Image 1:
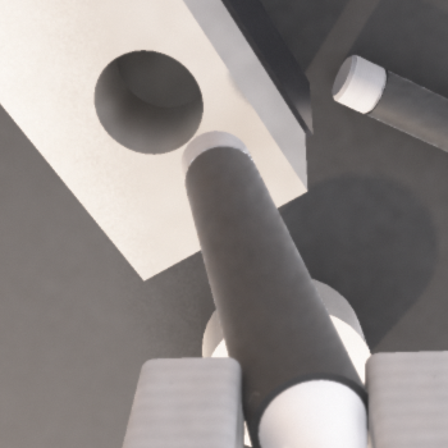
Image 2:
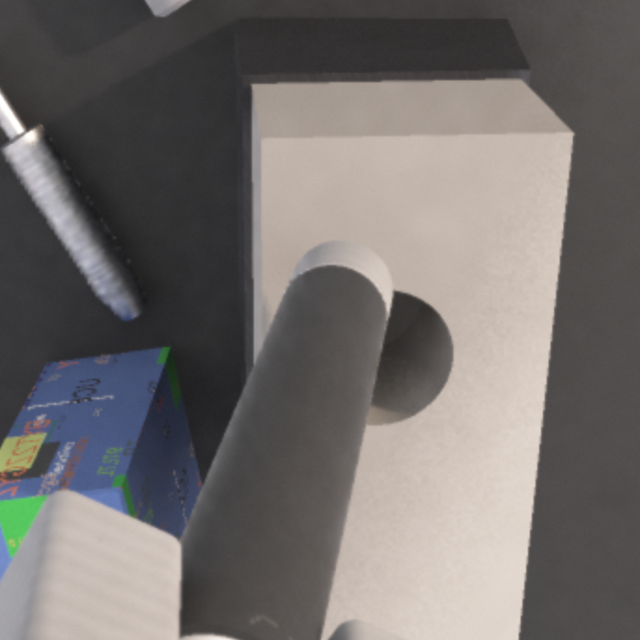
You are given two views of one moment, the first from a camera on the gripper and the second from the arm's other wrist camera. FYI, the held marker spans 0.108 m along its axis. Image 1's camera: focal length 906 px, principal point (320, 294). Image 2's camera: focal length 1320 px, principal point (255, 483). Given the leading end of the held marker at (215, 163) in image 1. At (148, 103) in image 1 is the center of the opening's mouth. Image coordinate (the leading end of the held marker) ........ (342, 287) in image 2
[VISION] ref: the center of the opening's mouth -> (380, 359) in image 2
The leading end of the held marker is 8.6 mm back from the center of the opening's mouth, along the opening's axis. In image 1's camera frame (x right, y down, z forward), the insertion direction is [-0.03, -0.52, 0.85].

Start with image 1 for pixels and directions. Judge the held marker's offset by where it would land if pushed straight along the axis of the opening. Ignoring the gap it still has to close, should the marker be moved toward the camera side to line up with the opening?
Yes

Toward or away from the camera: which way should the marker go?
Toward the camera

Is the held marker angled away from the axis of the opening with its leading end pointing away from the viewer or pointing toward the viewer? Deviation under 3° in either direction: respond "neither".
Away

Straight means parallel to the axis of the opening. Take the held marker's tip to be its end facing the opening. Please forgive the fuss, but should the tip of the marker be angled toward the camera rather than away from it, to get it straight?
Yes

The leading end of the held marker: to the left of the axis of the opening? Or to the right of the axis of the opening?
Right

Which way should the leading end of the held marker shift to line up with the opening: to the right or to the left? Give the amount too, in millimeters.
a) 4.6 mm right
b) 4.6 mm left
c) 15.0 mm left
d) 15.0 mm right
c

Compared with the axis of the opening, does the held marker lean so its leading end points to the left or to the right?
Left

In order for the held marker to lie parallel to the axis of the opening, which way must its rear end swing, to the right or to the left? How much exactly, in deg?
Left, 9°
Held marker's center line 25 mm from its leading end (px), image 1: (233, 210)
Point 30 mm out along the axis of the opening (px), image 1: (125, 166)
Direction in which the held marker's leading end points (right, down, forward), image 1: [-0.22, -0.44, 0.87]
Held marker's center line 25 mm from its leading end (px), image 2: (319, 361)
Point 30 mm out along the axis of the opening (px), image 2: (410, 458)
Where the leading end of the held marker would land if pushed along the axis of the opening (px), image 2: (335, 265)
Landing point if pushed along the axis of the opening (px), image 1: (218, 146)

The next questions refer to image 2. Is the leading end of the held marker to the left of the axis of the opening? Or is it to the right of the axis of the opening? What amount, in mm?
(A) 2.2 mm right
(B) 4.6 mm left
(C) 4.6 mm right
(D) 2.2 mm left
D

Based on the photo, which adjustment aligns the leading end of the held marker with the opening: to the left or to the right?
Right
